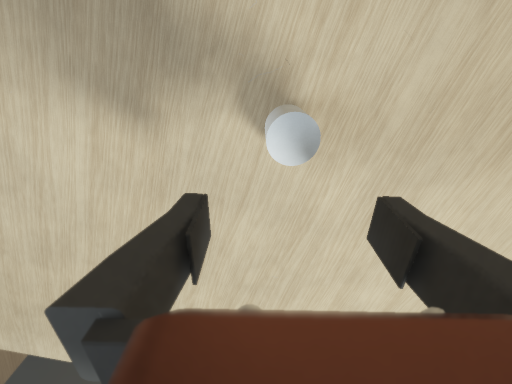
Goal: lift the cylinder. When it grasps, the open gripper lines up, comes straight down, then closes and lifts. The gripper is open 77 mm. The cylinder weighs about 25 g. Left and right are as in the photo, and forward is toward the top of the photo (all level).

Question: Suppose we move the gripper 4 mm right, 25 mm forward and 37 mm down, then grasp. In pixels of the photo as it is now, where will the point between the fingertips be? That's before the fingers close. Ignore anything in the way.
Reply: (293, 144)

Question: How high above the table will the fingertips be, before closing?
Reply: 38 mm

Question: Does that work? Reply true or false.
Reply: false
